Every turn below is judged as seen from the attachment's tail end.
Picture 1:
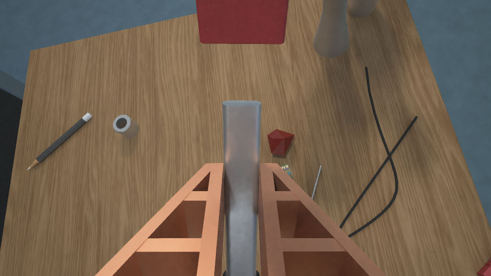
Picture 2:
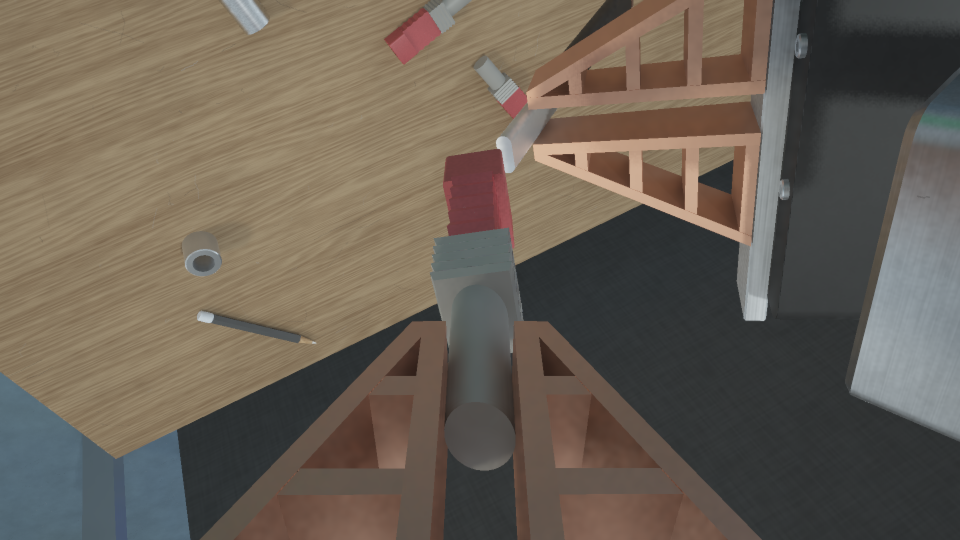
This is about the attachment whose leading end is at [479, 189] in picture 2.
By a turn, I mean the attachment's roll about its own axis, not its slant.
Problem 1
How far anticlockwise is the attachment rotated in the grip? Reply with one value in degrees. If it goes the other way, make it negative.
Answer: 9
